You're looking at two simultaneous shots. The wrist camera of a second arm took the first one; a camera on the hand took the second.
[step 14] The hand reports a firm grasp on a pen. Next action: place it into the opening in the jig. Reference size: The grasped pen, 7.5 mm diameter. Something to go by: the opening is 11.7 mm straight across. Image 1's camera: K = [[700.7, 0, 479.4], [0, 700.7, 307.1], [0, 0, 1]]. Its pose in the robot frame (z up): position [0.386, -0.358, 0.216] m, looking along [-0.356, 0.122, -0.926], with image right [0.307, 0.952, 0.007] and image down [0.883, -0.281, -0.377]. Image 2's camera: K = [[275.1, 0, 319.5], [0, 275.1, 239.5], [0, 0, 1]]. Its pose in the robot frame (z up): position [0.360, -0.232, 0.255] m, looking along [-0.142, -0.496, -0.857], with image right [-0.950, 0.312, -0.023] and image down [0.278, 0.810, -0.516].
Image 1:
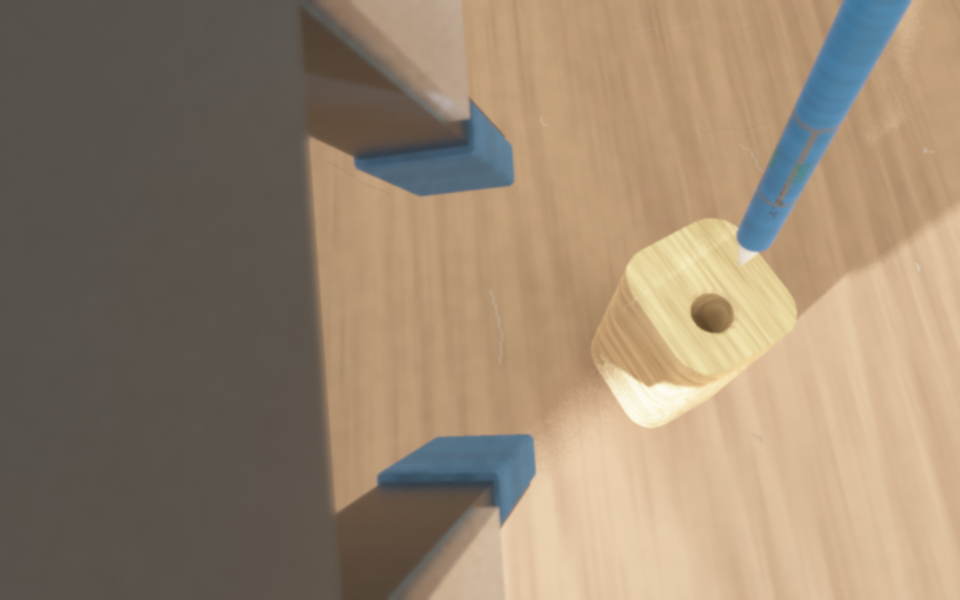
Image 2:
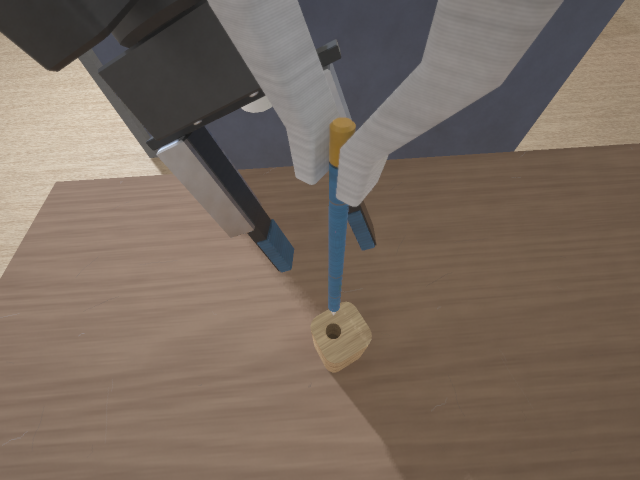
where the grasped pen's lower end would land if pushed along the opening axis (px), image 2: (332, 326)
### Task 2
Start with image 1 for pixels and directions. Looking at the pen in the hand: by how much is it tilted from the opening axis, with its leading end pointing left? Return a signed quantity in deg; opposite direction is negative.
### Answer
-7
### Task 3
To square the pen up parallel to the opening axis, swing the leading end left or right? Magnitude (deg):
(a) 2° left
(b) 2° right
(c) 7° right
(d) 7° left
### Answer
d
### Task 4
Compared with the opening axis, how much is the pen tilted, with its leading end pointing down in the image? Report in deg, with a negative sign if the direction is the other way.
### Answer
0
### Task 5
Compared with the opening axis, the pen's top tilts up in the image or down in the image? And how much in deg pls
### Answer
0°
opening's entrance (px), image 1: (713, 311)
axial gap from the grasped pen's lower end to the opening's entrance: 29.9 mm
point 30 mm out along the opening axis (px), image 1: (754, 262)
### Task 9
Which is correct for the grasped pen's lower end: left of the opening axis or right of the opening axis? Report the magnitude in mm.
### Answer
3.4 mm left
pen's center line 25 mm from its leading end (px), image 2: (334, 298)
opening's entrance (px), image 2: (333, 330)
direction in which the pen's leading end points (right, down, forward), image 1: [0.12, 0.38, 0.92]
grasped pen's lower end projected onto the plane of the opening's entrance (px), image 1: (700, 313)
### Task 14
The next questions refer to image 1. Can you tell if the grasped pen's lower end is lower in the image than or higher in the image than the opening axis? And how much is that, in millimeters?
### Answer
0.4 mm lower
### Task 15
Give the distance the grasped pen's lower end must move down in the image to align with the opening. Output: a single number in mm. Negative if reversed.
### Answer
-0.4
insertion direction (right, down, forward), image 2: [0.02, 0.52, 0.86]
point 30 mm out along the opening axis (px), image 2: (334, 320)
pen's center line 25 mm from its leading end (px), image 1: (769, 208)
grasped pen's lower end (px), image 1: (740, 264)
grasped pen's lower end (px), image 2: (333, 315)
